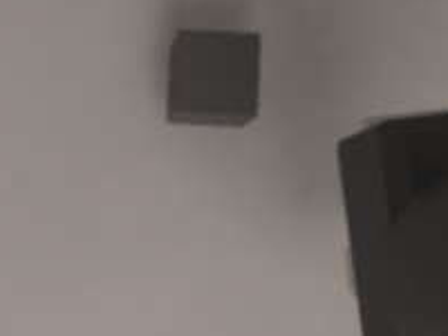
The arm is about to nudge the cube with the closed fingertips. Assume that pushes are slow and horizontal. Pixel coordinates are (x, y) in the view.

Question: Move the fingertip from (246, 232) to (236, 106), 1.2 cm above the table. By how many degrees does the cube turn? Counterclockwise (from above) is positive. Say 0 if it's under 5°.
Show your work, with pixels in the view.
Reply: In the view, it goes mostly up.
The center of mass is at (211, 80).
The push's line passes right of the center of mass.
Pushing up, right of the center of mass, turns it counterclockwise.
Answer: 23
